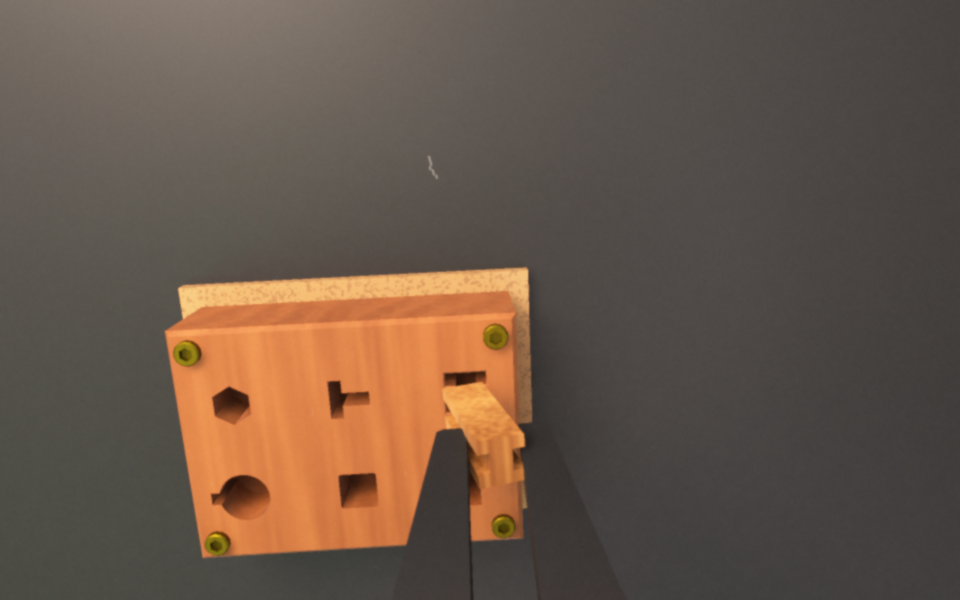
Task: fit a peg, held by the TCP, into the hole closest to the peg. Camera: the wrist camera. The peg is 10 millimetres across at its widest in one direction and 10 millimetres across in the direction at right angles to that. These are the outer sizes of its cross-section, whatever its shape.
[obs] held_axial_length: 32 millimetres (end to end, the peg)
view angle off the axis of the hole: 22°
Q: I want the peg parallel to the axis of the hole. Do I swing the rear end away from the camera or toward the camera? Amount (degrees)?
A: away, 1°
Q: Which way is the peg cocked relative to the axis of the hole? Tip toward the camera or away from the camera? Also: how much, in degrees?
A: away, 1°
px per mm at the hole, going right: 3.9
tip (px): (464, 404)
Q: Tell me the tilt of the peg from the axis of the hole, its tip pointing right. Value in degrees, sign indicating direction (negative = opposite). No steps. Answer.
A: -13
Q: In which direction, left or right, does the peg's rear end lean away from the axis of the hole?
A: right
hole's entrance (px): (466, 392)
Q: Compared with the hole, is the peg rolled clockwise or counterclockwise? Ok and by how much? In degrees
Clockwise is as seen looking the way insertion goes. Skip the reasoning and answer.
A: counterclockwise, 2°
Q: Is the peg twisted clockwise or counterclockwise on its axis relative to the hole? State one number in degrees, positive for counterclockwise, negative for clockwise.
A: 2
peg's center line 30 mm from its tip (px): (498, 457)
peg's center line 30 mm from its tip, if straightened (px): (465, 462)
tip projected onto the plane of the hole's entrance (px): (463, 391)
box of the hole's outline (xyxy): [444, 372, 487, 413]
